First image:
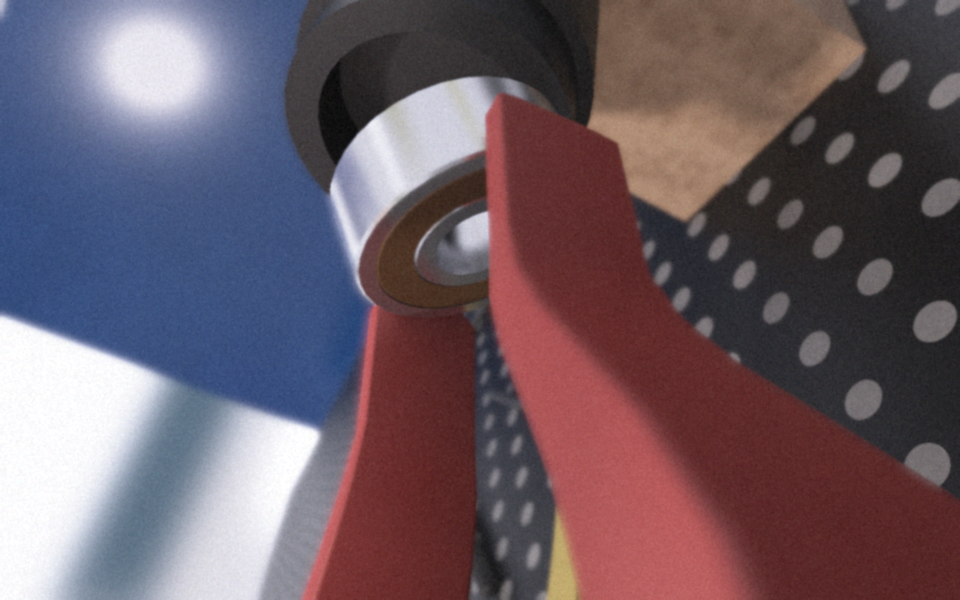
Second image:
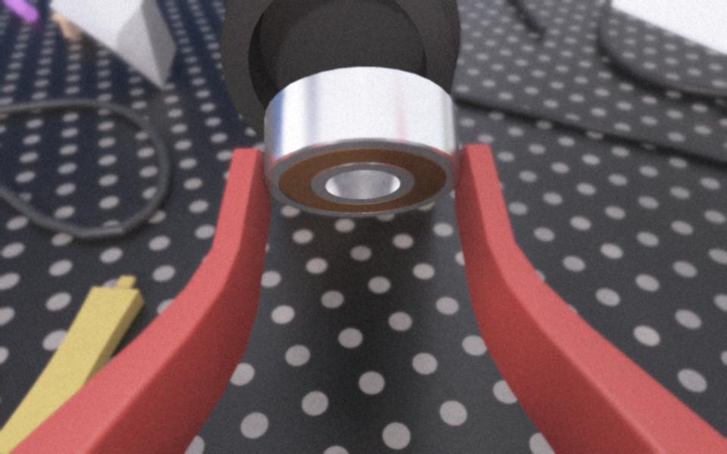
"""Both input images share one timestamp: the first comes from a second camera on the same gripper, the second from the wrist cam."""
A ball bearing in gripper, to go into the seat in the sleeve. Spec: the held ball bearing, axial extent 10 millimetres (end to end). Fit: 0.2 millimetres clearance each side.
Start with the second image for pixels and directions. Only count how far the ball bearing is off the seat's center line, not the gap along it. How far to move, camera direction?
2.7 mm toward the camera.
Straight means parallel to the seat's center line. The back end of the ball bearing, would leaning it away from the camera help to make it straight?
No
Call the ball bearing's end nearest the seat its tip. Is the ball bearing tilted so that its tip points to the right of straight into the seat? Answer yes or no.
no
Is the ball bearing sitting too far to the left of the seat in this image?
No
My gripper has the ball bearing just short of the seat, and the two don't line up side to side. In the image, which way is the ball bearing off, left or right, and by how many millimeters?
Right, 4.4 mm
